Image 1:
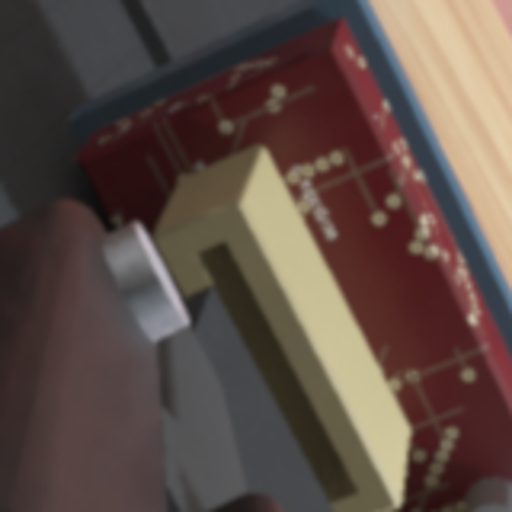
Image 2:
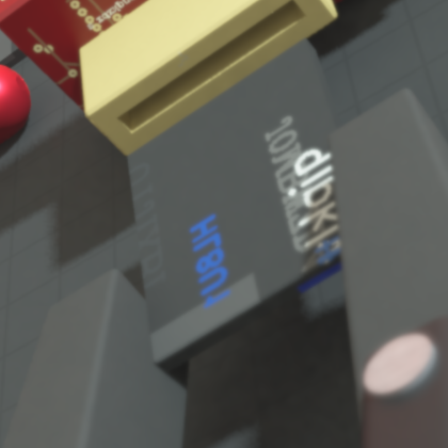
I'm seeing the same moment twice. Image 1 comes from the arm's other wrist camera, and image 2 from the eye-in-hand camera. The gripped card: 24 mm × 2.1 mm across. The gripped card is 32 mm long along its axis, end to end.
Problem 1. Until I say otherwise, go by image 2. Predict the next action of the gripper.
It's lined up and straight, so guide it straight in.
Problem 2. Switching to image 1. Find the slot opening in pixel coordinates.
(278, 376)
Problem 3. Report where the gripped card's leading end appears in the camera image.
(270, 418)
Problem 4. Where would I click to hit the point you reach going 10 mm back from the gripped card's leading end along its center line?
(253, 479)
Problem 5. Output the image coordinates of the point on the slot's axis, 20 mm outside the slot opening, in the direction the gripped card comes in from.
(245, 495)
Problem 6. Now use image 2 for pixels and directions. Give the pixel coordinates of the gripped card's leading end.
(219, 103)
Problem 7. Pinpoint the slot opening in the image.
(209, 68)
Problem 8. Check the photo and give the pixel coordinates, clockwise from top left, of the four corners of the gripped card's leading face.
(127, 154), (304, 36), (315, 49), (138, 165)
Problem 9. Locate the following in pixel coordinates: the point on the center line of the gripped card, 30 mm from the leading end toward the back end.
(262, 291)
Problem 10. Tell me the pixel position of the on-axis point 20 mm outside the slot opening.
(234, 177)
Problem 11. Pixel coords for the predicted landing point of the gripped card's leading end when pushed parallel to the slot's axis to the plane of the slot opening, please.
(210, 66)
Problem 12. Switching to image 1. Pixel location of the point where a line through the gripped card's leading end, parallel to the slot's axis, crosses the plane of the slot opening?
(281, 378)
